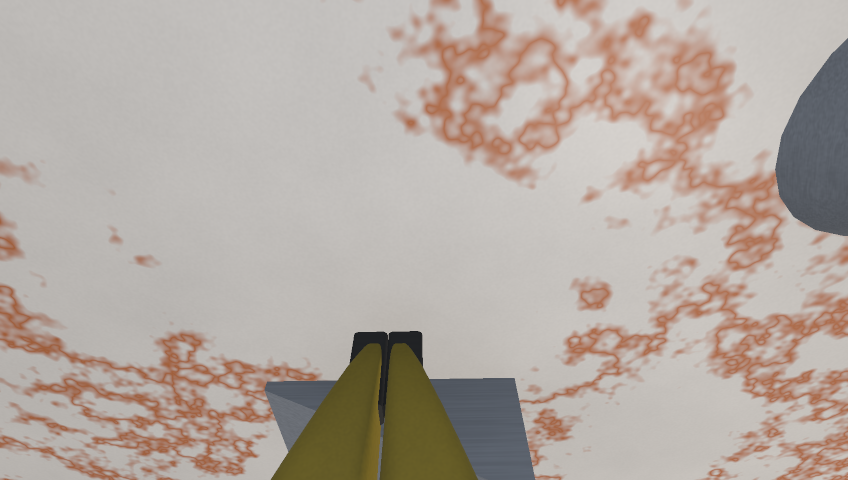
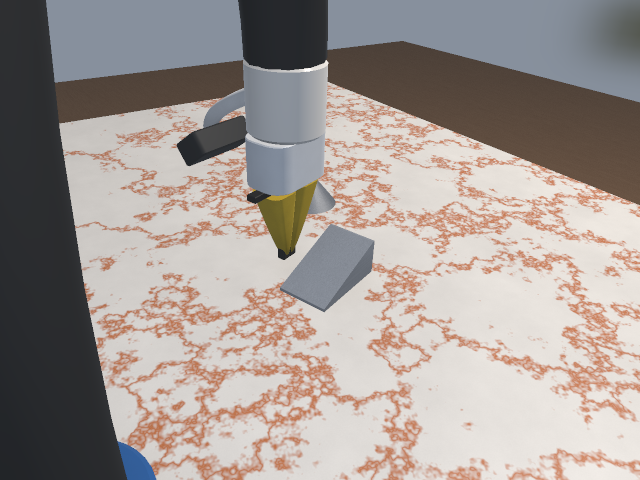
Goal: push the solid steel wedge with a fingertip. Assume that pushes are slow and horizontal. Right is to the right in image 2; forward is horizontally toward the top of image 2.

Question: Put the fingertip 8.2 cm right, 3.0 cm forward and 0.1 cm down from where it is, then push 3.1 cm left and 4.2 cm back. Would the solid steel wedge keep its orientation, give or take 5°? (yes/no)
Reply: yes
